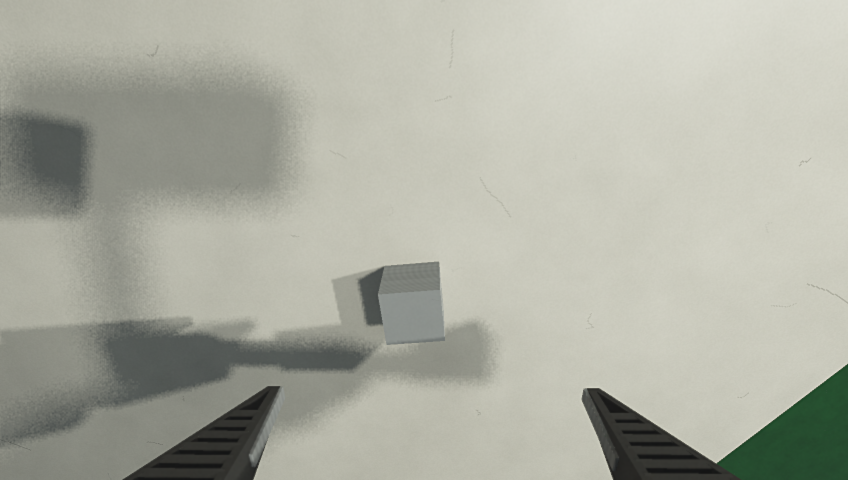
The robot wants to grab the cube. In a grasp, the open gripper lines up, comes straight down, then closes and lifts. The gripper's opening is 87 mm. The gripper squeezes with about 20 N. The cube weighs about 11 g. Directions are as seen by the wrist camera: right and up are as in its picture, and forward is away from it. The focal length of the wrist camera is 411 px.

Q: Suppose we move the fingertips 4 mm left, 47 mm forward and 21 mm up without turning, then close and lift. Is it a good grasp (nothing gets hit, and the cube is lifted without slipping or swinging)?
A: Yes

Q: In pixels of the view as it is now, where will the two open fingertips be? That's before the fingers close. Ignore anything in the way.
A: (314, 298) and (528, 299)
